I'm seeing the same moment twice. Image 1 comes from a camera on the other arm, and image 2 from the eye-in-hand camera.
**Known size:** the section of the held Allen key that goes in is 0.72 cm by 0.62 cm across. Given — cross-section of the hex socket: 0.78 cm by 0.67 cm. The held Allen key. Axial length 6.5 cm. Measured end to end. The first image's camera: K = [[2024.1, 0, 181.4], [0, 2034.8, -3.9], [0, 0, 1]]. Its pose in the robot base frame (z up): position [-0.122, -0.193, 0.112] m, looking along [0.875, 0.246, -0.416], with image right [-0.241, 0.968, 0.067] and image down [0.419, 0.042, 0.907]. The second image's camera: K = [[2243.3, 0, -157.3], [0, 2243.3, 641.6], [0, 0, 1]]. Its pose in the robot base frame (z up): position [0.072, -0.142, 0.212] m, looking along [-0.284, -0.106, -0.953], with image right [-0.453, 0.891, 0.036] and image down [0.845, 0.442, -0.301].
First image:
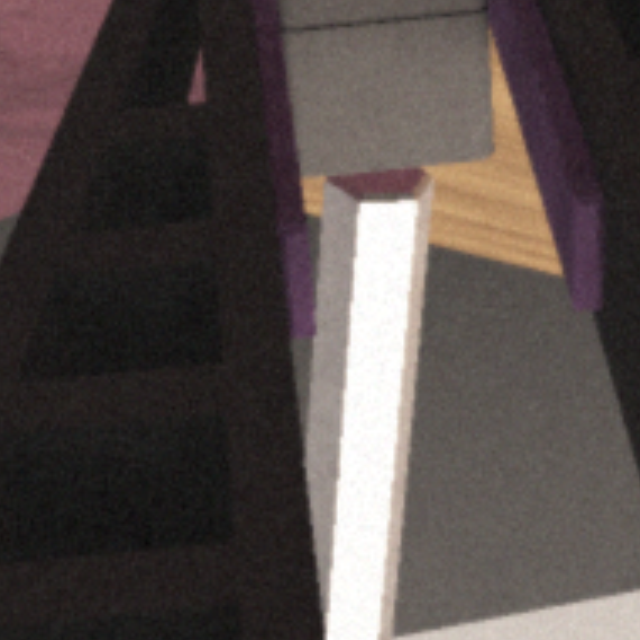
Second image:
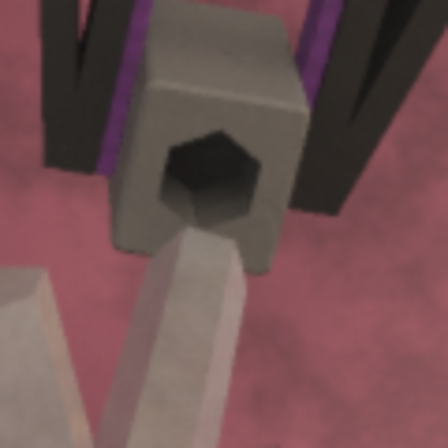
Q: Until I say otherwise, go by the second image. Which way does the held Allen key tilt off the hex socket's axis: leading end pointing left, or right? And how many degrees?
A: Right, 7°

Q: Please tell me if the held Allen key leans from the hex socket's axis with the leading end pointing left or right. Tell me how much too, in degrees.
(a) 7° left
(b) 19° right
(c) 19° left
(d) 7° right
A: d

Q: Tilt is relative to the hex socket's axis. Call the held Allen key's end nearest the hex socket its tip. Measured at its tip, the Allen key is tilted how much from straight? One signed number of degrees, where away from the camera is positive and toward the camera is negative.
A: +3°

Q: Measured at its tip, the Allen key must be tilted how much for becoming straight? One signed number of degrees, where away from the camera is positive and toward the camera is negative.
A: -3°

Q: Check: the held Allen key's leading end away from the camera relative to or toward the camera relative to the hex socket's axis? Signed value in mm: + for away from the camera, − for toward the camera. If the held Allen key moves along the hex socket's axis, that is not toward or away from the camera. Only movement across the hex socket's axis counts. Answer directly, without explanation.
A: 4.3

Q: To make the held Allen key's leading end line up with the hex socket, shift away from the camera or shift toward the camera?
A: Toward
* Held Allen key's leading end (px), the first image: (379, 172)
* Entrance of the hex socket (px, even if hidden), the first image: (382, 120)
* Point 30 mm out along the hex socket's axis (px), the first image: (410, 517)
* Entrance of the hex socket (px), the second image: (209, 181)
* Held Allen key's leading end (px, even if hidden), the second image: (198, 271)
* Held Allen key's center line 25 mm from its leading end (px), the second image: (164, 411)
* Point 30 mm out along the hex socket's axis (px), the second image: (235, 345)
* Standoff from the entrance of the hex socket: 6.2 mm
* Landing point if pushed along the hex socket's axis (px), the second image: (194, 241)
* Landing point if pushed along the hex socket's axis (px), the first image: (373, 87)

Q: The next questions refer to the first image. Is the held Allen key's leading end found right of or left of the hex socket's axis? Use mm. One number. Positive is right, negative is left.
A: -0.4

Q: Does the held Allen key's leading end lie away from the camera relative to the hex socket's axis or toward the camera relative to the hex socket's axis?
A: Away

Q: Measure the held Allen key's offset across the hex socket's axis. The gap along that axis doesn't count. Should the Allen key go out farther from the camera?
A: No
